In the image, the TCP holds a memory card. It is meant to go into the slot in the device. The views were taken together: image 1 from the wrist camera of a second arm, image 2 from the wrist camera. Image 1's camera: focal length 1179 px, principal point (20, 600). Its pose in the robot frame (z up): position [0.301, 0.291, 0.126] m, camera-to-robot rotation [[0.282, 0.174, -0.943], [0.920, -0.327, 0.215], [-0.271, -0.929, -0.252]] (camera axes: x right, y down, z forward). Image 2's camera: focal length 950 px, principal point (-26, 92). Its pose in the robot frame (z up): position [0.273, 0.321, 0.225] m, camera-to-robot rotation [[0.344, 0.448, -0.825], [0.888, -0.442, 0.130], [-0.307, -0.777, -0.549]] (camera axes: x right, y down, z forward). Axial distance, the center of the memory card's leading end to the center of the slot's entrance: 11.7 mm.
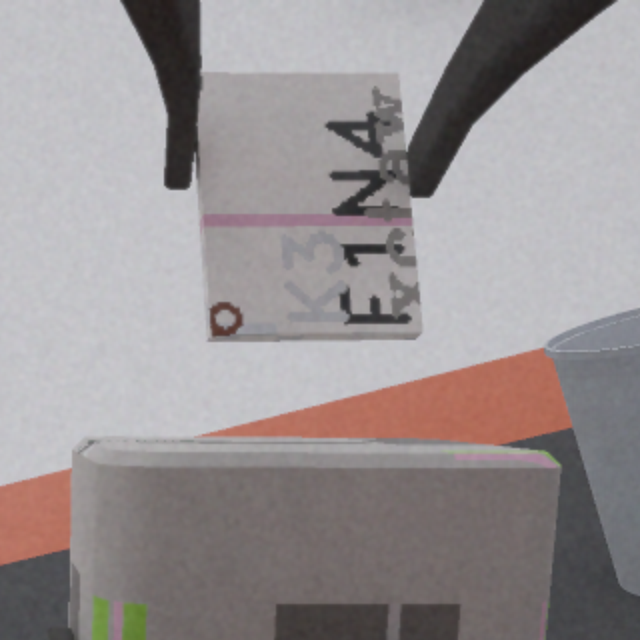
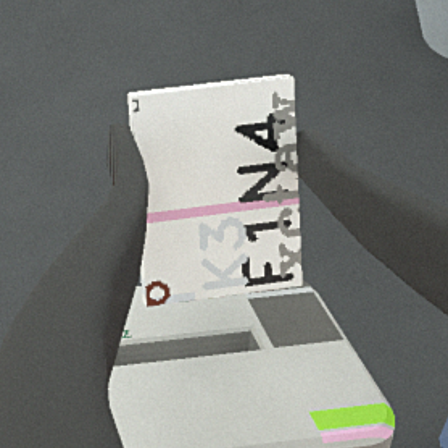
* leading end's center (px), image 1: (314, 338)
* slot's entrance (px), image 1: (255, 442)
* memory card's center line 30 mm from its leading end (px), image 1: (295, 92)
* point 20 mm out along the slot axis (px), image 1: (262, 262)
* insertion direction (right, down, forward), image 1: [-0.01, 0.98, 0.18]
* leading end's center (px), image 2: (222, 294)
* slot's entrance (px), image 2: (175, 346)
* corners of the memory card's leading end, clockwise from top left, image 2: (142, 302), (296, 281), (302, 286), (146, 307)
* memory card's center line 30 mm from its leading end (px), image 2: (211, 98)
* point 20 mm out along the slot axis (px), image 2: (185, 245)
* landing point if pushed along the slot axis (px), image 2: (215, 352)
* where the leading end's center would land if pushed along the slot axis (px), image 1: (309, 443)

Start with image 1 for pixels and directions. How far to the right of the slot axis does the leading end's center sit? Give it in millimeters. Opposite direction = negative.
+6.1

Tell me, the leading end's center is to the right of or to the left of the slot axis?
right

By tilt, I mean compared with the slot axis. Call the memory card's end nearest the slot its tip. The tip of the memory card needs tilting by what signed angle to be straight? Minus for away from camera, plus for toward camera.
-19°

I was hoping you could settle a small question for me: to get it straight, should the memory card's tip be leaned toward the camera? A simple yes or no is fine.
No

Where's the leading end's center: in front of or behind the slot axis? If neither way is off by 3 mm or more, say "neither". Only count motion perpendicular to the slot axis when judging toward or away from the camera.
neither

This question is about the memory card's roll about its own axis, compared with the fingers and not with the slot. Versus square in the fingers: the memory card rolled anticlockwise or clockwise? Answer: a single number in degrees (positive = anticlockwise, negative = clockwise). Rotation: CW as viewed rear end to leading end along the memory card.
+9

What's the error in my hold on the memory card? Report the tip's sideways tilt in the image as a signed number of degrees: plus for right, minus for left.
7°

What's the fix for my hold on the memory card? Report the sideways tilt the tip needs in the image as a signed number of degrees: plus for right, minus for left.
-7°
